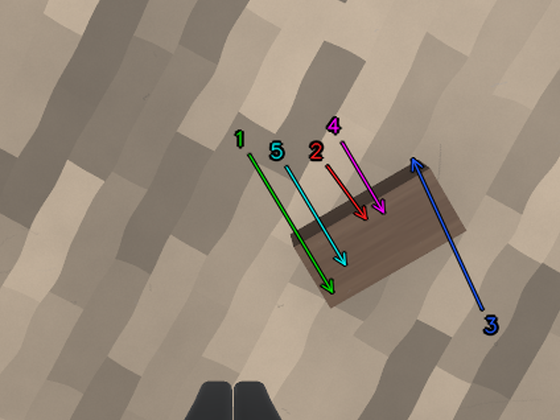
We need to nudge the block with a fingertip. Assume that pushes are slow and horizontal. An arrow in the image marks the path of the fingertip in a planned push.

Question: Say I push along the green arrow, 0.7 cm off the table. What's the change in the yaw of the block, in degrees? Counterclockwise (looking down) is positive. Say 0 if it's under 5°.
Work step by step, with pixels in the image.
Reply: The push goes from (249, 154) to (332, 291).
In the image, it goes mostly down.
The center of mass is at (375, 232).
The push's line passes left of the center of mass.
Pushing down, left of the center of mass, turns it counterclockwise.
Answer: 45
